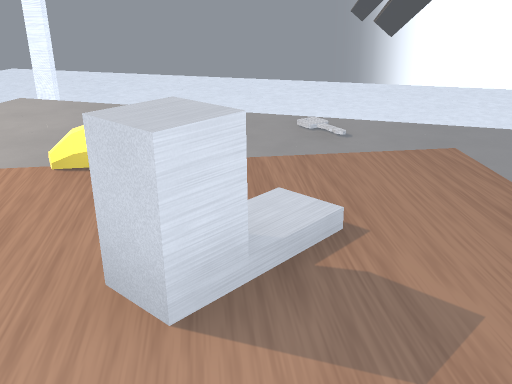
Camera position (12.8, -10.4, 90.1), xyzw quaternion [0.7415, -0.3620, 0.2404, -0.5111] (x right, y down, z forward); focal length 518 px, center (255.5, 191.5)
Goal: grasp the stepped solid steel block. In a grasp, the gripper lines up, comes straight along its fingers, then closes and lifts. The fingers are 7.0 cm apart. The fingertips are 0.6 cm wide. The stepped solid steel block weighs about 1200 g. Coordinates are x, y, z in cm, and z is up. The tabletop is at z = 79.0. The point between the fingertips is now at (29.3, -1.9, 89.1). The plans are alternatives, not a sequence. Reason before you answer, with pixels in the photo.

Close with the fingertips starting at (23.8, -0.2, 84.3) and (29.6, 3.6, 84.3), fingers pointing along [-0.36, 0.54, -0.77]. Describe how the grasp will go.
Open fingertips: (221, 195) and (245, 136)
Their height above the table: 5.3 cm
Way in: clear.
The fingers overlap it by 0.8 cm from their tips.
They meet a corner or a slope.
That's too steep for friction to hold.
Answer: It slips out as the fingers close.

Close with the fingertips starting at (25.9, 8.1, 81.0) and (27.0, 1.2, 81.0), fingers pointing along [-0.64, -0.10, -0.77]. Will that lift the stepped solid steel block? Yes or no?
Open fingertips: (120, 207) and (254, 239)
Their height above the table: 2.0 cm
Way in: clear.
The fingers overlap it by 2.0 cm from their tips.
Width at the pads: 4.3 cm
Once gripped, the pads press on it about 5° from head-on.
Weight: about 1200 g
Center of mass: (194, 209)
The pads can hold that.
Answer: Yes
